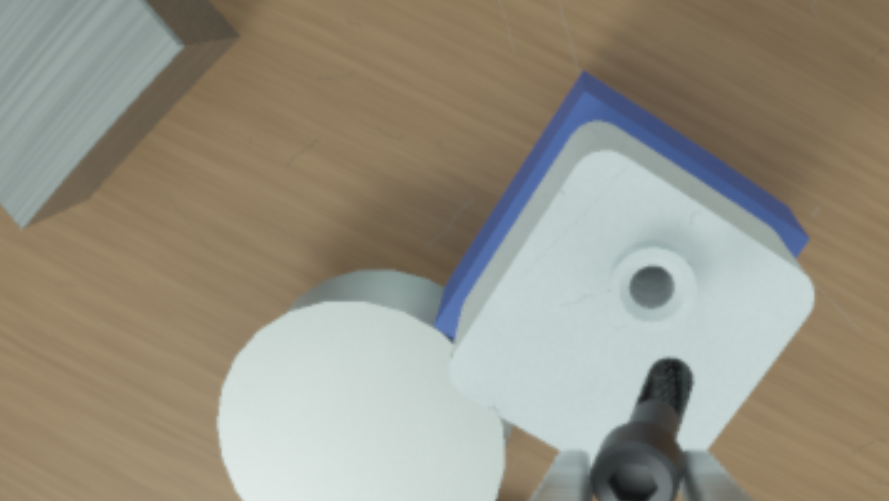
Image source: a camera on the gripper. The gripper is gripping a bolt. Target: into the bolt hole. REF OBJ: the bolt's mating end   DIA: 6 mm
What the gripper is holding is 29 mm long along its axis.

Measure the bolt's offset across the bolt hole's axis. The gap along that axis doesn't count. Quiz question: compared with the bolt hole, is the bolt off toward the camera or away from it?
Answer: Away from it
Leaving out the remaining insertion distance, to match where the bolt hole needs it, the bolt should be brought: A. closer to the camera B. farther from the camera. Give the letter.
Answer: A
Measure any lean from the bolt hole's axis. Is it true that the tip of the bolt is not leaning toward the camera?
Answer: Yes
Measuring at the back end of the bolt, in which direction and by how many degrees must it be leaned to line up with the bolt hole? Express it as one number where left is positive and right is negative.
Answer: -13°
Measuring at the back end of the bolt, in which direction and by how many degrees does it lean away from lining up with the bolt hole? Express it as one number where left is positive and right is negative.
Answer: +13°
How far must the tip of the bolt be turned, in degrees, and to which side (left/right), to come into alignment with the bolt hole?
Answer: 13 degrees, left
